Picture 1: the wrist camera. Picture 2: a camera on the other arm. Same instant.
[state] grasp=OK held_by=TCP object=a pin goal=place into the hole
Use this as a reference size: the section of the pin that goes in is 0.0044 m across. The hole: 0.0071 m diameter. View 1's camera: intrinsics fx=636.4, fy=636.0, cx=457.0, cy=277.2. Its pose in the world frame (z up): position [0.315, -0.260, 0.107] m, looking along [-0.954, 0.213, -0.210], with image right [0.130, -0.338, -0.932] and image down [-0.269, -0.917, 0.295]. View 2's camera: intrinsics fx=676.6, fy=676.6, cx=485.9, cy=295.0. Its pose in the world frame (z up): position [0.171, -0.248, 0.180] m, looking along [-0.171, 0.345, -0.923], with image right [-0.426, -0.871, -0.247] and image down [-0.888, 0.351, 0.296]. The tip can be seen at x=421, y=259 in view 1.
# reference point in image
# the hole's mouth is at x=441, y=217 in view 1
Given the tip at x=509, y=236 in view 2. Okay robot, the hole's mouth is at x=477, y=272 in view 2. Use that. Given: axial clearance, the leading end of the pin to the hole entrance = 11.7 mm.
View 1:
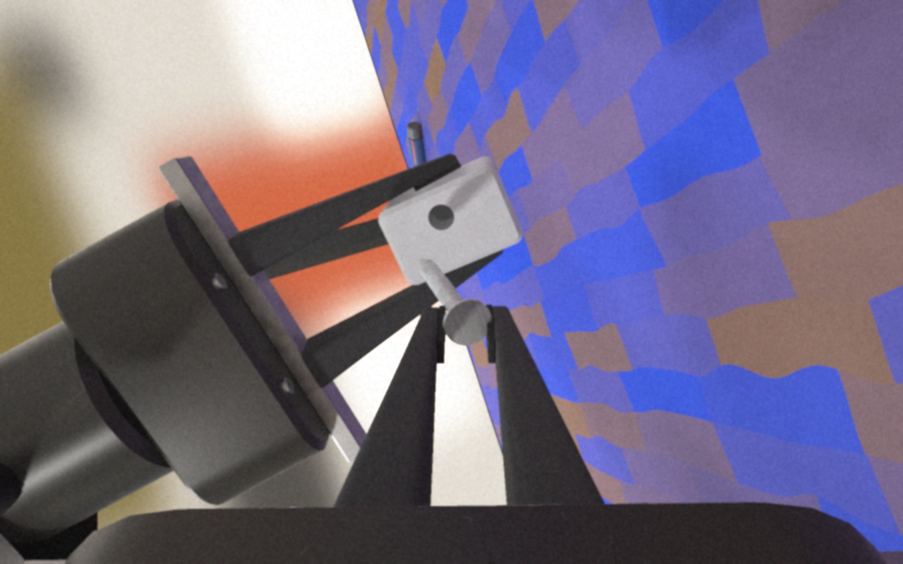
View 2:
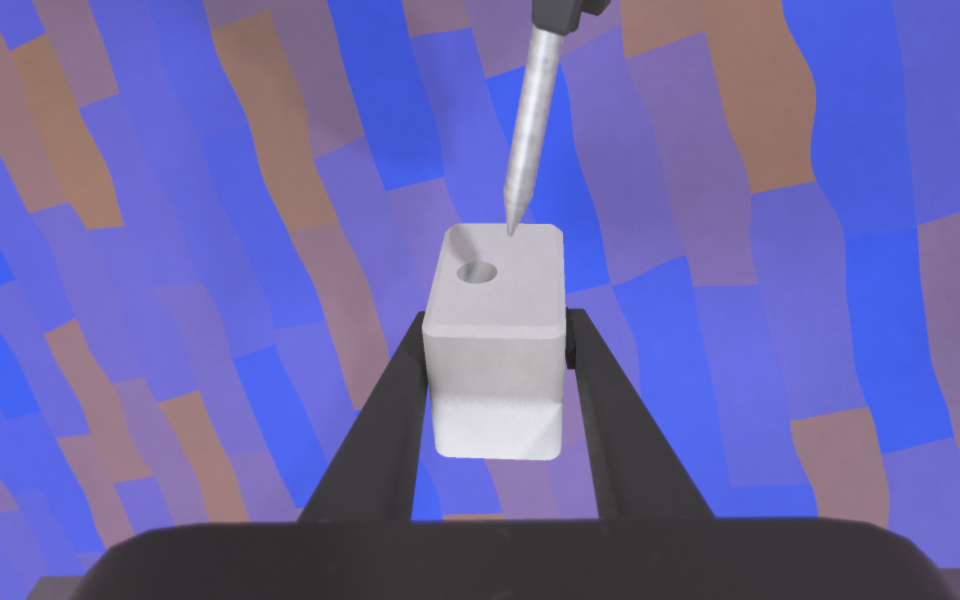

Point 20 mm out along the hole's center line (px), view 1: x=437, y=233
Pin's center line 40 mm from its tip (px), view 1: x=467, y=321
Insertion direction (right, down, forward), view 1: [0.01, -0.28, 0.96]
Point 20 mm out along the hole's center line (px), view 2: x=471, y=165
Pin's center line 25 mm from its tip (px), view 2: x=541, y=66
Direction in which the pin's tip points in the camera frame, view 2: [-0.16, 0.91, 0.37]
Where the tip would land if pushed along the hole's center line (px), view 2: x=511, y=298
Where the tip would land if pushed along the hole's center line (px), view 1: x=424, y=249
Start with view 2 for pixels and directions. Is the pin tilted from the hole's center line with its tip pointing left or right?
Left
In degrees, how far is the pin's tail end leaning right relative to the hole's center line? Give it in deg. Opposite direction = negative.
12
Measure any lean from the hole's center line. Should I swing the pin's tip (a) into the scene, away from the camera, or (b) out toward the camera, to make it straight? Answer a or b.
a
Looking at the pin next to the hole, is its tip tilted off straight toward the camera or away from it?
Its tip is tilted off toward the camera.
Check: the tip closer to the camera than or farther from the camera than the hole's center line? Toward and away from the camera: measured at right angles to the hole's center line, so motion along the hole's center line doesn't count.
Closer
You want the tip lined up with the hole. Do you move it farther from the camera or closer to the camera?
Farther
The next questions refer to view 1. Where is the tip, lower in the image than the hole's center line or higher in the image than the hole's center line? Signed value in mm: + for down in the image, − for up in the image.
8.8
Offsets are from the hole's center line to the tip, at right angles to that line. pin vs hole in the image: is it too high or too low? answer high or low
low
